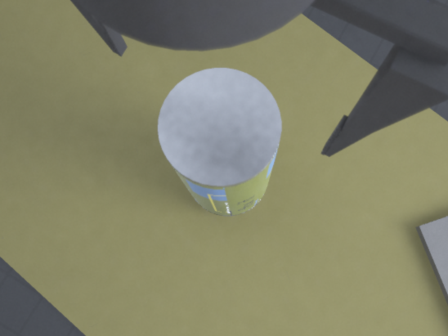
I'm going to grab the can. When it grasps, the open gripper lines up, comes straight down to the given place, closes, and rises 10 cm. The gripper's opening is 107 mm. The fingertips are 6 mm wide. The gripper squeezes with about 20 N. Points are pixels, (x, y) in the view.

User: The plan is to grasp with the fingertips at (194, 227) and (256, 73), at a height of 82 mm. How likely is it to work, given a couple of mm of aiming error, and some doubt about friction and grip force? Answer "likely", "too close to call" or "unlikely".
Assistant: likely
